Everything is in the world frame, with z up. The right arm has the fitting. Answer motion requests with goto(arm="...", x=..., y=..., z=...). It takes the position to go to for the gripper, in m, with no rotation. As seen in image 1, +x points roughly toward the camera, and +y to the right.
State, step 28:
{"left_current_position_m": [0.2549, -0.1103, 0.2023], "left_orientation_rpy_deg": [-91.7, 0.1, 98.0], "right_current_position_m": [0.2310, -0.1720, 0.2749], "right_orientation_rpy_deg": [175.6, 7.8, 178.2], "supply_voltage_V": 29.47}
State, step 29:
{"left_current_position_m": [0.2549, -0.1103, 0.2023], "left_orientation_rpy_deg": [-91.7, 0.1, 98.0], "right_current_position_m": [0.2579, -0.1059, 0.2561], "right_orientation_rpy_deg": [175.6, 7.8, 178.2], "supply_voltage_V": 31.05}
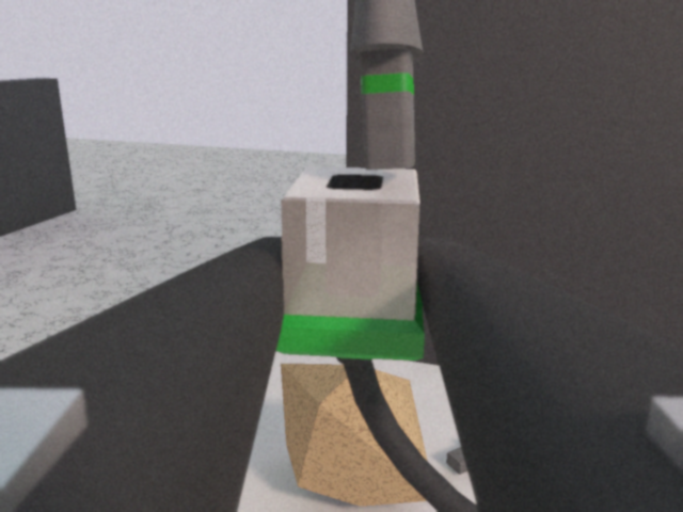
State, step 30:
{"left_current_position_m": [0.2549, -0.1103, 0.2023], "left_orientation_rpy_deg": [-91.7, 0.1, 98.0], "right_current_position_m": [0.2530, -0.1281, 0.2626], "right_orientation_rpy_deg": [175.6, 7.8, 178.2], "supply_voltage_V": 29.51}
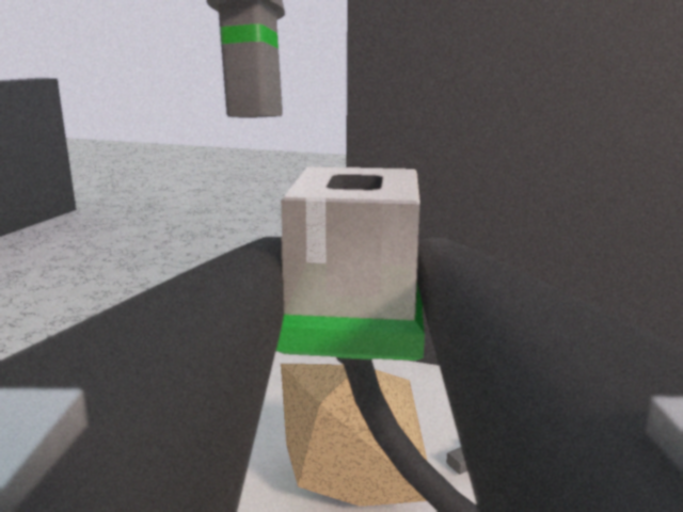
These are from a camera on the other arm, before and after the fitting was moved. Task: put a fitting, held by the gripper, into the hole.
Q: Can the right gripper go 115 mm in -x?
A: goto(arm="right", x=0.1380, y=-0.1281, z=0.2626)
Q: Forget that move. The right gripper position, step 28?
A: [0.2310, -0.1720, 0.2749]
